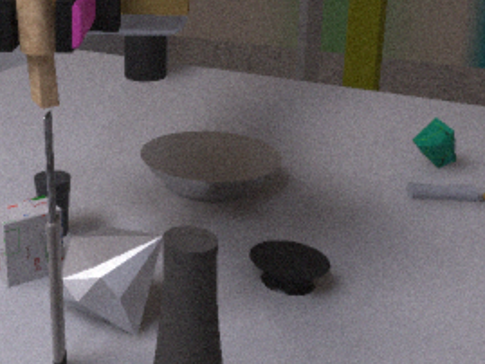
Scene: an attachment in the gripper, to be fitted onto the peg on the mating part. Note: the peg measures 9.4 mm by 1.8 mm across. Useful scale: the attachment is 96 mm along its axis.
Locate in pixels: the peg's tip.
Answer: x=47, y=113
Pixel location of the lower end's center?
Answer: x=45, y=102
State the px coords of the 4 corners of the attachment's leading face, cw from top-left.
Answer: x=31, y=99, x=48, y=96, x=59, y=105, x=41, y=109
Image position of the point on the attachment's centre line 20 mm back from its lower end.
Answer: x=40, y=58
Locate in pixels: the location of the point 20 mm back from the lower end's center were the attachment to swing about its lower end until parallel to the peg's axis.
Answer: x=43, y=58
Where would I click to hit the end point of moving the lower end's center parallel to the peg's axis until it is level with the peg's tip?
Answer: x=46, y=116
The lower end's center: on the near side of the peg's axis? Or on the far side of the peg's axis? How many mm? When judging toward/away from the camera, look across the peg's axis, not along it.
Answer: Unclear from this view: probably between 13.0 mm to the near side and 1.0 mm to the near side. A closer look or another angle would help.
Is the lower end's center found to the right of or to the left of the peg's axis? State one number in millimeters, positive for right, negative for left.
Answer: -0.8
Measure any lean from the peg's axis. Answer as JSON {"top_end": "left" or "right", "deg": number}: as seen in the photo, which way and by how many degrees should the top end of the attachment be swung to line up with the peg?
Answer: {"top_end": "right", "deg": 3}
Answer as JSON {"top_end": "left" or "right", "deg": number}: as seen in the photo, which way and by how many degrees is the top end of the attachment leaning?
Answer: {"top_end": "left", "deg": 3}
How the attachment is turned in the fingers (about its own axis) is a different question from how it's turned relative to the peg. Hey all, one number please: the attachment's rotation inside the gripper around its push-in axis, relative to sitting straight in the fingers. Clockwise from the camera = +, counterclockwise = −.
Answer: -27°
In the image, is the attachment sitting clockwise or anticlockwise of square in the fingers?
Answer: anticlockwise
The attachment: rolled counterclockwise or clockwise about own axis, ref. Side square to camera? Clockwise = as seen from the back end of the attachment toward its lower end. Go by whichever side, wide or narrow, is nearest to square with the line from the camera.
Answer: Counterclockwise
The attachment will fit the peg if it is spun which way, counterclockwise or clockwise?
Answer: clockwise
